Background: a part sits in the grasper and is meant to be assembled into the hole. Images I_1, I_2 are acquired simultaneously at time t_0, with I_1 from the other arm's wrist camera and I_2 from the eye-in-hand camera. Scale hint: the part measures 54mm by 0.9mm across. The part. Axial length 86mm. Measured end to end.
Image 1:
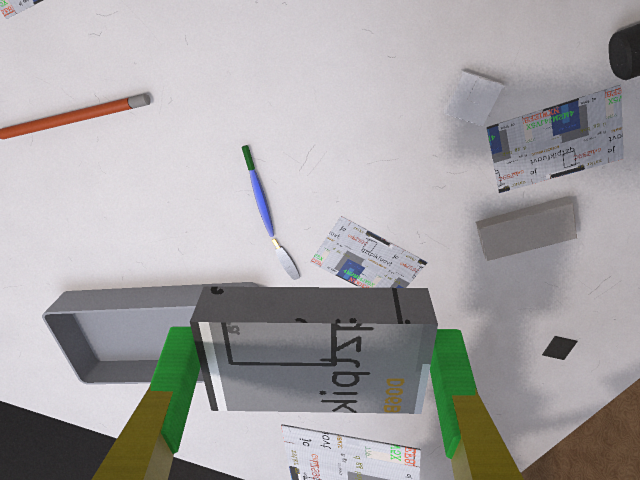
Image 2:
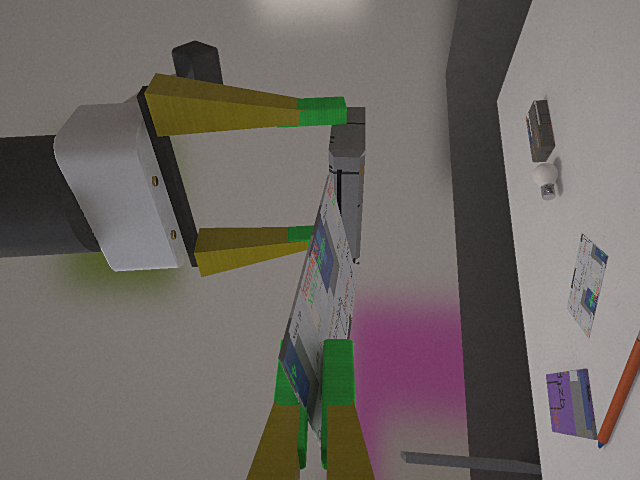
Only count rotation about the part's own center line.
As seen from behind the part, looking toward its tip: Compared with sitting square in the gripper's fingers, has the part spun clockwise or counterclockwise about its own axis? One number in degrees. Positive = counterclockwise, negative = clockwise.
13
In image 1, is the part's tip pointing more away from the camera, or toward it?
toward
